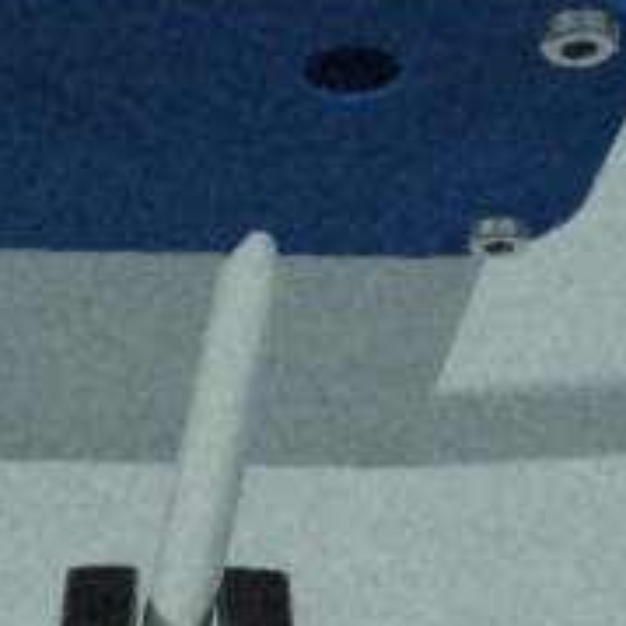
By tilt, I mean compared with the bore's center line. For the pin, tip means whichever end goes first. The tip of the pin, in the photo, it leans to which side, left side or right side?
right
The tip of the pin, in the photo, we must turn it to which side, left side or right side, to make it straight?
left
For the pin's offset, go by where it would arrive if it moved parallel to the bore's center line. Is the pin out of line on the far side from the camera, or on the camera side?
On the far side from the camera, 12.0 mm.
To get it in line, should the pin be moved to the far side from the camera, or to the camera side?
To the camera side, 12.0 mm.
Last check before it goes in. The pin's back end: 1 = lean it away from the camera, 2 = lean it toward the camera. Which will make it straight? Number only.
2
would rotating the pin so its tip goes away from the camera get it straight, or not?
yes
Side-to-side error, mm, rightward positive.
-6.0 mm
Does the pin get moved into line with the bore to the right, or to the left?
right
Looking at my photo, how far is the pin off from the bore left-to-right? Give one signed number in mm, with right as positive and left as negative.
-6.0 mm
